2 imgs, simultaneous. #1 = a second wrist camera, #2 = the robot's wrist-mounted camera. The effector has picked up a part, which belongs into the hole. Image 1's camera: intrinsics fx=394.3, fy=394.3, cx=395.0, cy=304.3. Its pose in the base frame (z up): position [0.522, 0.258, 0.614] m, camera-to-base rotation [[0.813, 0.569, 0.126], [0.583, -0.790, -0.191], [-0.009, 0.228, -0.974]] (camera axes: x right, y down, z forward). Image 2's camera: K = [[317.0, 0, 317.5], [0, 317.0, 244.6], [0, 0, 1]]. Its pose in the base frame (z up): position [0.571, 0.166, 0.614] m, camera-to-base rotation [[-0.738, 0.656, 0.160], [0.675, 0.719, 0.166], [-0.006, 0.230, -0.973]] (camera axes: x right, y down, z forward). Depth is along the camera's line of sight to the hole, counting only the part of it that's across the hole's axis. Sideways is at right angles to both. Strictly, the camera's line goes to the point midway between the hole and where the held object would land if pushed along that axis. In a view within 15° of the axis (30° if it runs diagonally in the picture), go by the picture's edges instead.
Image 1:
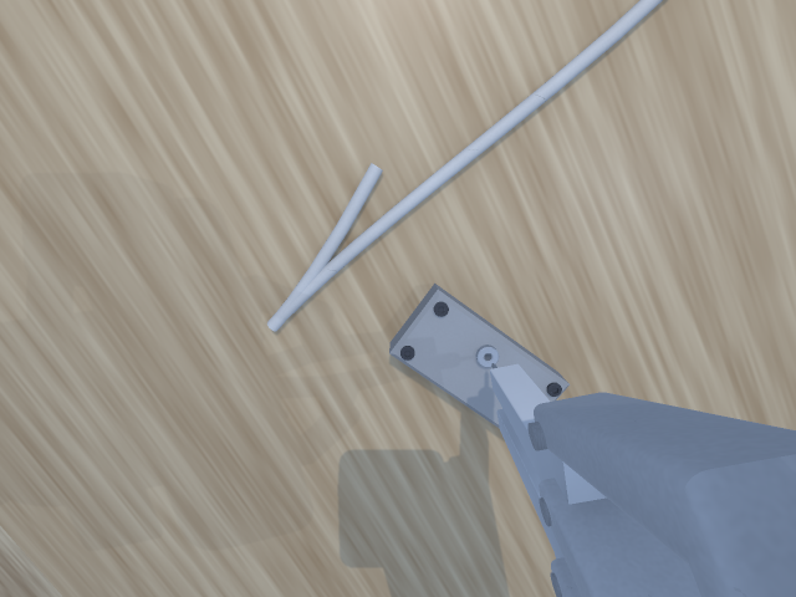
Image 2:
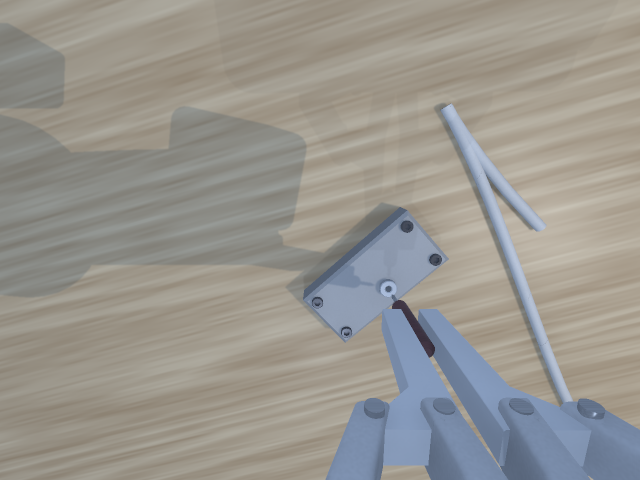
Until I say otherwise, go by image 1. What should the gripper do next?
It's lined up and straight, so push it straight in.
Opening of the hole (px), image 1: [488, 357]
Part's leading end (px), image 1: [492, 363]
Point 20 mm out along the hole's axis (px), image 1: [500, 377]
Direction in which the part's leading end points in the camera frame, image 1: [0.01, -0.22, 0.98]
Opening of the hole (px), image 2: [388, 289]
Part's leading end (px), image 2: [391, 294]
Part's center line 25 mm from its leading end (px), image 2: [405, 317]
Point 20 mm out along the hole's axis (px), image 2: [398, 305]
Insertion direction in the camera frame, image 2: [0.01, -0.23, 0.97]
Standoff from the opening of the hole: 6.6 mm
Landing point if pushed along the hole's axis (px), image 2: [389, 289]
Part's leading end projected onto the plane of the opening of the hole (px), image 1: [488, 357]
